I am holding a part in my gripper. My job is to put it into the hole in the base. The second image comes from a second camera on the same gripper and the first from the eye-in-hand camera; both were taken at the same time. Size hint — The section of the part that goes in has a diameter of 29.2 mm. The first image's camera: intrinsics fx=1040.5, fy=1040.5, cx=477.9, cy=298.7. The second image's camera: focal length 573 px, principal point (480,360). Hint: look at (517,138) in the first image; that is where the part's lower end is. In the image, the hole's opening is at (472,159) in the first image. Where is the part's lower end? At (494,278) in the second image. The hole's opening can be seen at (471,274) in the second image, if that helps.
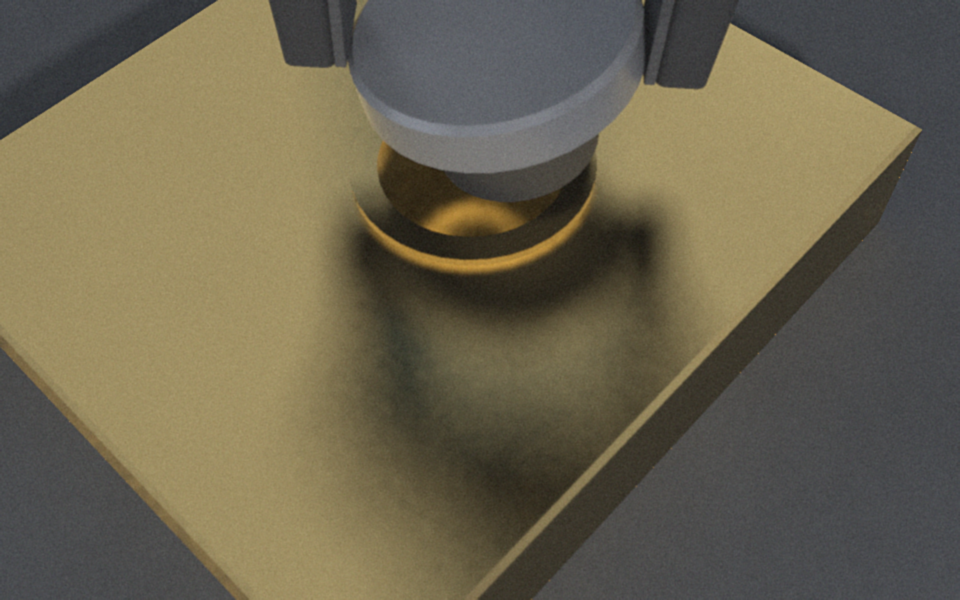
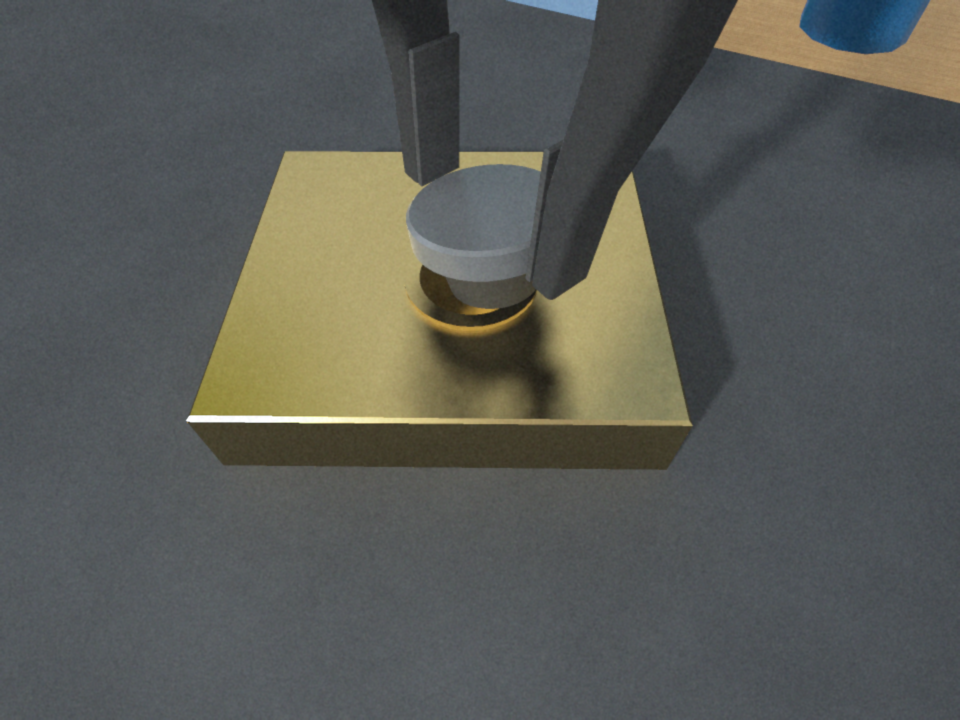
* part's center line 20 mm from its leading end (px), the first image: (495,40)
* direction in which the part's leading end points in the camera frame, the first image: [0.19, 0.56, 0.81]
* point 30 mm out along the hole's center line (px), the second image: (469,186)
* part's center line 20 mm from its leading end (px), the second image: (488,216)
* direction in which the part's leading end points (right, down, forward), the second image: [0.10, 0.68, 0.72]
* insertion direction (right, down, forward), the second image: [0.01, 0.59, 0.81]
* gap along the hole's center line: 2.1 mm
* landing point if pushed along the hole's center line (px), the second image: (494,284)
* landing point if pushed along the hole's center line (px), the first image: (517,148)
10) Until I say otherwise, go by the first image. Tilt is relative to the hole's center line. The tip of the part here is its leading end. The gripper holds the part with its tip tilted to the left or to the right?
The tip is tilted to the right.
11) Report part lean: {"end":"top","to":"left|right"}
{"end":"top","to":"left"}
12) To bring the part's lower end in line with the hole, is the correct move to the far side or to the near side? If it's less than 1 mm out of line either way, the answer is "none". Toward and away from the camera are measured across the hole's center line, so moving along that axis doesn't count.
near side
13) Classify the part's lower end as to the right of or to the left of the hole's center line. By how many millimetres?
right, 7.0 mm
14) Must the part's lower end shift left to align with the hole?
yes
